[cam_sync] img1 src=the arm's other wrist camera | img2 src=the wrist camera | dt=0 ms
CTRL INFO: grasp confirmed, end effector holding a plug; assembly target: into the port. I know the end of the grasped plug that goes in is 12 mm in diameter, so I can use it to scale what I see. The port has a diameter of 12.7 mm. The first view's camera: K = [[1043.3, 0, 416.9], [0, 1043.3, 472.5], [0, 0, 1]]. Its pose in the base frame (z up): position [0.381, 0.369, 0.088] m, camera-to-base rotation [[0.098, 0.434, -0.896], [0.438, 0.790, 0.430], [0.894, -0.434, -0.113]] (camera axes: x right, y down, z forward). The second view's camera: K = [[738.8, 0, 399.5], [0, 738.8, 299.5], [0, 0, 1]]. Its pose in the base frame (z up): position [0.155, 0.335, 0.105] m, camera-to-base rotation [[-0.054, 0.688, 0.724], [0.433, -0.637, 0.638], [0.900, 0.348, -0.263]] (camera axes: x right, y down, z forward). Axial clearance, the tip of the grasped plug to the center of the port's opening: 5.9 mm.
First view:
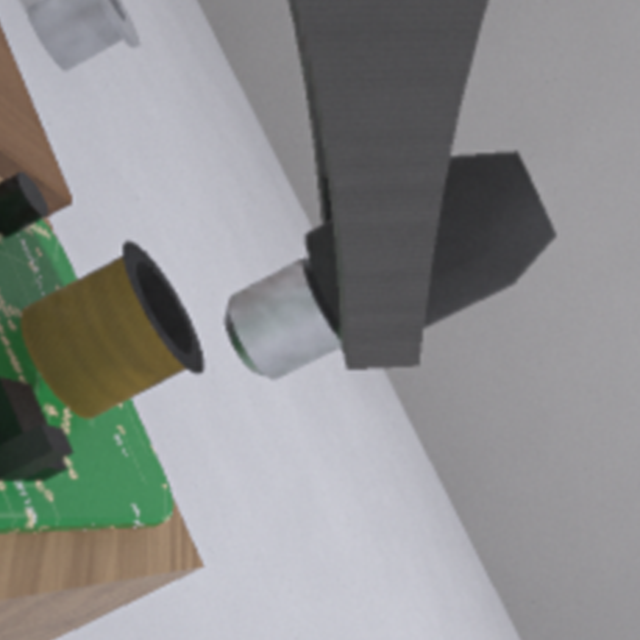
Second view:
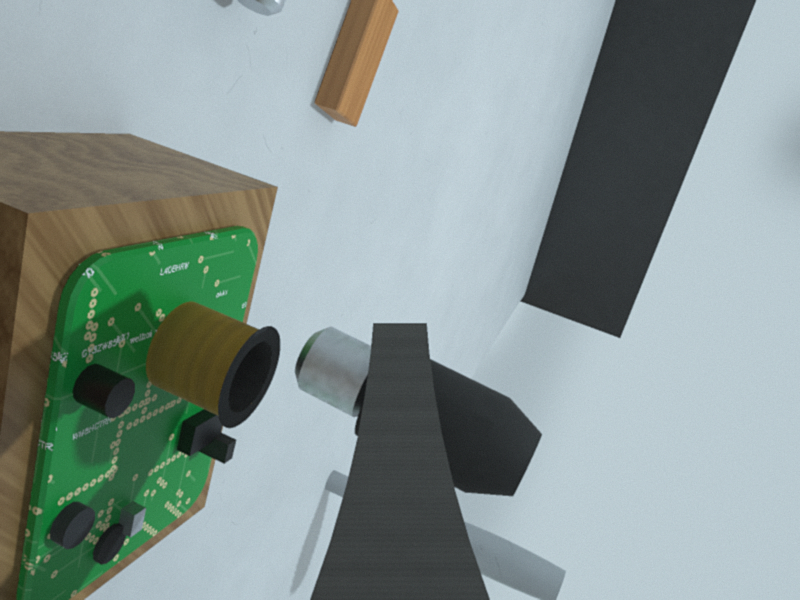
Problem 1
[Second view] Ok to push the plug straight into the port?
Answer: No. Tilt the plug's back end 3.7° up in the image and 3.6° closer to the camera, pivoting on its leading end. Move the plug 7.4 mm down in the image and 4.2 mm closer to the camera. Then guide it straight in.
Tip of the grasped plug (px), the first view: (242, 343)
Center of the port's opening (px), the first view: (164, 308)
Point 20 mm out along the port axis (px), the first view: (307, 233)
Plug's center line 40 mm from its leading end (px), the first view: (529, 197)
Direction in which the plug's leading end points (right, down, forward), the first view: [-0.89, 0.41, 0.20]
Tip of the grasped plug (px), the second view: (307, 353)
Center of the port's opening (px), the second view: (250, 377)
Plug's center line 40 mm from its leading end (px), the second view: (521, 462)
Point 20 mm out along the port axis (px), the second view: (357, 424)
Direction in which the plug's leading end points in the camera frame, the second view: [-0.88, -0.42, 0.21]
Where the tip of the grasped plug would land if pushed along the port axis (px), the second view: (278, 341)
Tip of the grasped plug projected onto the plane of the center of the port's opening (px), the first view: (201, 364)

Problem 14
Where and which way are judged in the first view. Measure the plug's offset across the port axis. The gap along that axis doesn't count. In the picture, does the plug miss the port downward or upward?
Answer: It misses downward in the picture.

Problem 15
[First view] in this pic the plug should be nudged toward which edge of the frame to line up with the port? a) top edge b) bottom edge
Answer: a
